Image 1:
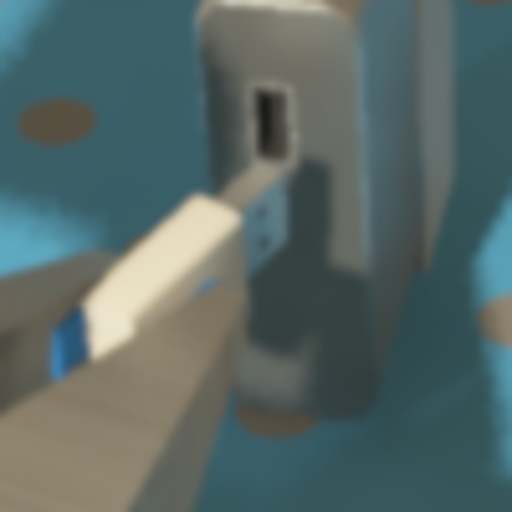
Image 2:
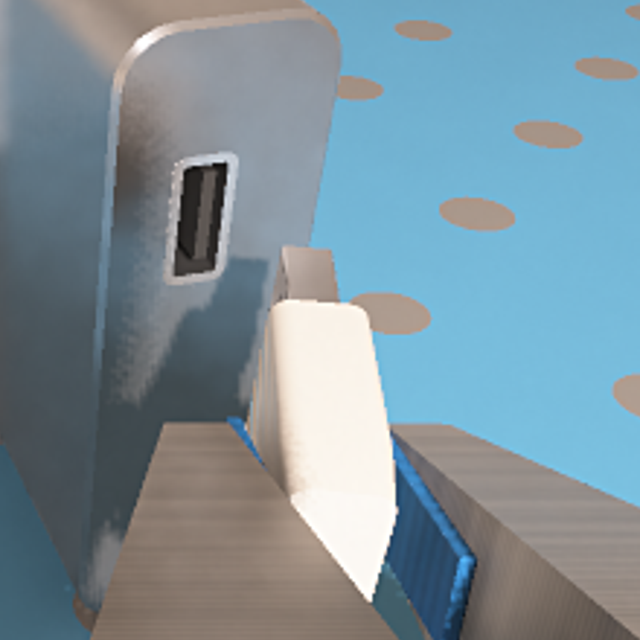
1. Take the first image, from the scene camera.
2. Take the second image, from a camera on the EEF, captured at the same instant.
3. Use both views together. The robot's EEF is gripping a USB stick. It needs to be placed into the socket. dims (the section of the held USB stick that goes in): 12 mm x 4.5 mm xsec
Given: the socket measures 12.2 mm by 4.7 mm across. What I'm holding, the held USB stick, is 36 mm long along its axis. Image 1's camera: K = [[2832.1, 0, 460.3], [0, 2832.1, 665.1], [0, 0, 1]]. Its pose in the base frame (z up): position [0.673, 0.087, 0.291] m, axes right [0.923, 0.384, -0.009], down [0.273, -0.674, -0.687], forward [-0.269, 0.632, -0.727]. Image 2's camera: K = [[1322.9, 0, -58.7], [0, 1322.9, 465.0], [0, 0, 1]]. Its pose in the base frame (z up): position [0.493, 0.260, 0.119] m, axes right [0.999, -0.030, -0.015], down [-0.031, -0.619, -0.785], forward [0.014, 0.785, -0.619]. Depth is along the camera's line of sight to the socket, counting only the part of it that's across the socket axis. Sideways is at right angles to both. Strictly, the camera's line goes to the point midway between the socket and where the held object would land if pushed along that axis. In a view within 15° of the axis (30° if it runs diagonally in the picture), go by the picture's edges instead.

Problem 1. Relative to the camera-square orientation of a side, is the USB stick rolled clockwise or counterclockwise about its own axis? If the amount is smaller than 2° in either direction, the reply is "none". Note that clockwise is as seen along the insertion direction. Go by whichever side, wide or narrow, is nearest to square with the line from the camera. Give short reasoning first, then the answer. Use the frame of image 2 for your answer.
Across its tip, its midline runs from (270, 300) to (320, 305)
Square to the camera, that would run from (270, 306) to (320, 299)
So it's rolled about 15° clockwise
Answer: clockwise
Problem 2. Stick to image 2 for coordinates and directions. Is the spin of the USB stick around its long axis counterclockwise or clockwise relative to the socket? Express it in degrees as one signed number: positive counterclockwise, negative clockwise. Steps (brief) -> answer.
Across its tip, its midline runs from (270, 300) to (320, 305)
Matched to the socket, that would run from (270, 301) to (320, 304)
So it's rolled about 1° clockwise
Answer: -1
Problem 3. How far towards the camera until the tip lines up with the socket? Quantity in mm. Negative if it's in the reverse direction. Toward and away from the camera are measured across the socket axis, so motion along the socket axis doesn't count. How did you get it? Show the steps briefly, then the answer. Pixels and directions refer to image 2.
Image 2: tip at (295, 302), socket at (199, 220)
Image 1: tip at (273, 200), socket at (271, 125)
Let g be the gap along the axis, d the offset away from image 2's camera, and s the offset to the right in image 2
s ≈ 1.5 mm
In image 2 it looks 11.6 mm out along the axis: 0.61 g + 0.8 d - 0.01 s = 11.6
In image 1 it looks 3.7 mm across the axis (right is positive): 0.87 d + 0.49 s = 3.7
Solving: g = 14.6 mm, d = 3.4 mm
Answer: 3.4
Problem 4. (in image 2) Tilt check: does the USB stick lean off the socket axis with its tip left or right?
right
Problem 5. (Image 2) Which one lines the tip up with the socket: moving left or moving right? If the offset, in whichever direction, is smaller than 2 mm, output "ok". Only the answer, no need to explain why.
ok
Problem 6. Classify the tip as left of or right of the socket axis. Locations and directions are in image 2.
right
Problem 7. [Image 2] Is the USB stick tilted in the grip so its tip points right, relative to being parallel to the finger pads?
yes
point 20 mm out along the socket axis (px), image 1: (239, 212)
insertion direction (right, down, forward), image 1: [0.17, -0.72, 0.68]
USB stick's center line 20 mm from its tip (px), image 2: (309, 433)
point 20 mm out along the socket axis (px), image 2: (290, 323)
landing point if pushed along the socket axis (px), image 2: (229, 230)
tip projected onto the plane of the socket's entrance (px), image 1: (295, 136)
